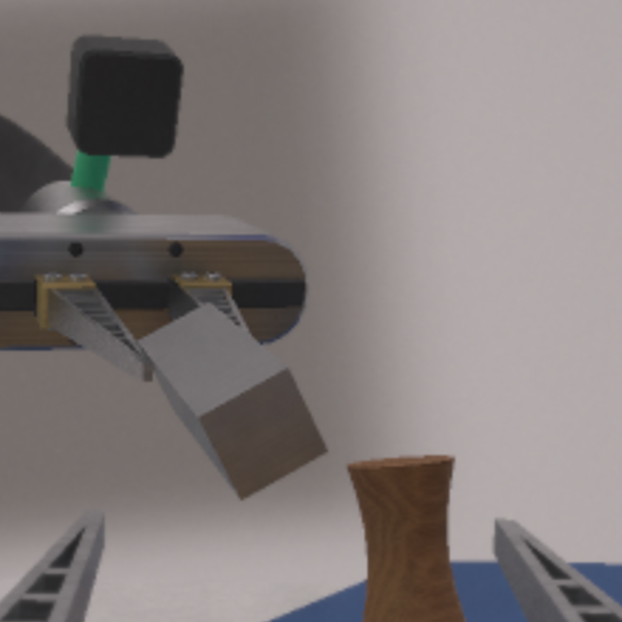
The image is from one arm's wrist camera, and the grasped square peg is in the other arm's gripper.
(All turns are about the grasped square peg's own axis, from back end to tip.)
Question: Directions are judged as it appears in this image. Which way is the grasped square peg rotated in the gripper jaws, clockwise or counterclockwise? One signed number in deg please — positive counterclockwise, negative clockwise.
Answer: 28
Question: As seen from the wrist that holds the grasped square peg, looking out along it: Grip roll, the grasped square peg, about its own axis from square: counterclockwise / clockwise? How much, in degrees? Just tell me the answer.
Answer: clockwise, 28 deg
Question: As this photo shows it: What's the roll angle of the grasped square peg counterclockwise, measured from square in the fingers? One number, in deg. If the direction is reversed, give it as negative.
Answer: 28
